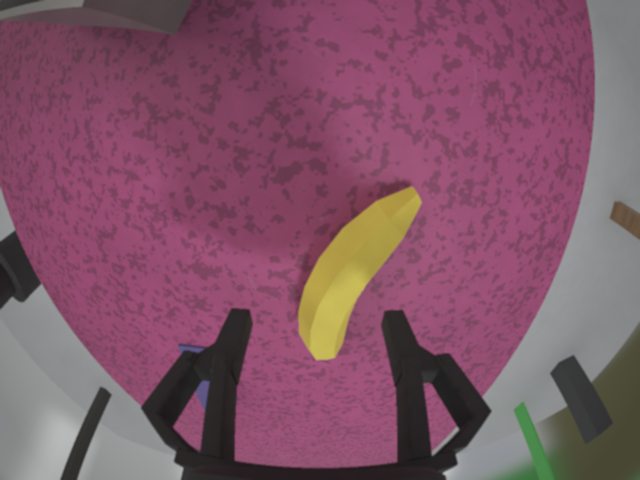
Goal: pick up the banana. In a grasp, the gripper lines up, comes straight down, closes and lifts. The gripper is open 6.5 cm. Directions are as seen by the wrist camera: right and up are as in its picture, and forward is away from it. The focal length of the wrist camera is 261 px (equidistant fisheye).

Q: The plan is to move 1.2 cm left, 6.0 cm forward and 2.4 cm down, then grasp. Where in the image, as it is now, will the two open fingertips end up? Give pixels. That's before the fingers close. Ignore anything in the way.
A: (258, 324) and (346, 326)

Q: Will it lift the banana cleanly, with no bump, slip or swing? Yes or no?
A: Yes

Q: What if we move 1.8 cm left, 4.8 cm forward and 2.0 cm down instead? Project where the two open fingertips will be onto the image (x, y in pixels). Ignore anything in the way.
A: (246, 323) and (339, 326)
